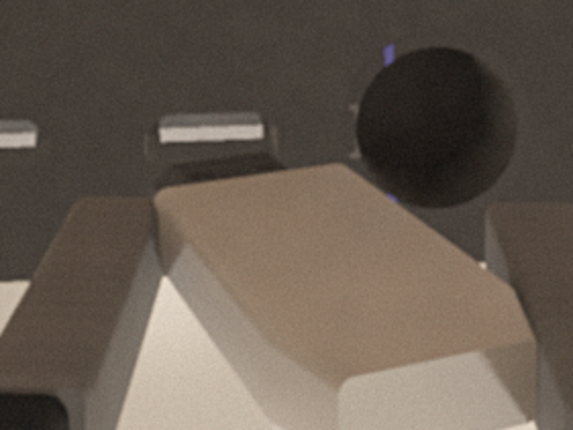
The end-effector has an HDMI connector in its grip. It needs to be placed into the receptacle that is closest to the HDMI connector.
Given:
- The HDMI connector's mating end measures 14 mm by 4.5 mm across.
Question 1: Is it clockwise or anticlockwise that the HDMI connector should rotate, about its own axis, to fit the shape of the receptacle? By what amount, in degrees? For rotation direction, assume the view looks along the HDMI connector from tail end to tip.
0 deg

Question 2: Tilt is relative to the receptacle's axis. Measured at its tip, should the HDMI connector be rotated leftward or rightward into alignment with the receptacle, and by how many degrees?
Rightward, 16°

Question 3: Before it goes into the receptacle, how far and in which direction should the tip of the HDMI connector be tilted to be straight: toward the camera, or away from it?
4° away from the camera

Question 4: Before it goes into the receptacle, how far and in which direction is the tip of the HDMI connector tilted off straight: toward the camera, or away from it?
4° toward the camera
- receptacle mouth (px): [211, 135]
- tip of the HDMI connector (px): [218, 179]
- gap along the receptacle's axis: 14.0 mm
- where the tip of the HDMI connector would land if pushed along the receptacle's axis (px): [211, 135]
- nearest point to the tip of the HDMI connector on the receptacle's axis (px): [219, 179]
